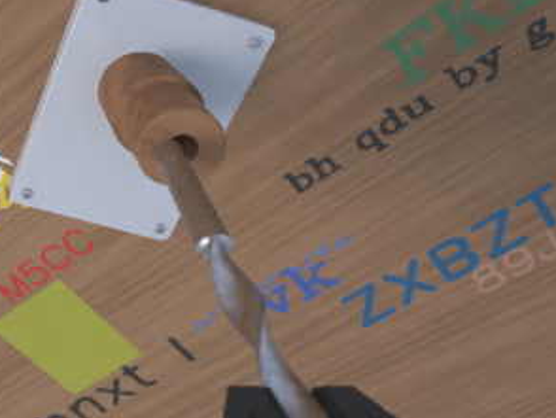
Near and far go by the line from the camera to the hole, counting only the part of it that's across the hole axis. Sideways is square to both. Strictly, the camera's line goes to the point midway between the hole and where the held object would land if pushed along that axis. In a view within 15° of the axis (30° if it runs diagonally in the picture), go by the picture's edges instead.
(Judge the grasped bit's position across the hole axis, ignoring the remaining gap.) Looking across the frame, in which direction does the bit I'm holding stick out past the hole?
To the left.

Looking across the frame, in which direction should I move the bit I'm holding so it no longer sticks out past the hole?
To the right.

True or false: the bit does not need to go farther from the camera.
False

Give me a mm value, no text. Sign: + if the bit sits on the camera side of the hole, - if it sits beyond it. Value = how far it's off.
3.5

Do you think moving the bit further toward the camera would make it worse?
Yes

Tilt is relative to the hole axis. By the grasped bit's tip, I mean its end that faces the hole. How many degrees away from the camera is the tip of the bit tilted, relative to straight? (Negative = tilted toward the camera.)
-6°

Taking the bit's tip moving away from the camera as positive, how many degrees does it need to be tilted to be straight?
6°

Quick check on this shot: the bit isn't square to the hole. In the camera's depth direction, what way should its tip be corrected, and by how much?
Away from the camera, 6°

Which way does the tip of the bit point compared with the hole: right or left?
Right

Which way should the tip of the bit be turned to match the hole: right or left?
Left

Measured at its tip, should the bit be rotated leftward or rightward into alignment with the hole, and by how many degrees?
Leftward, 5°
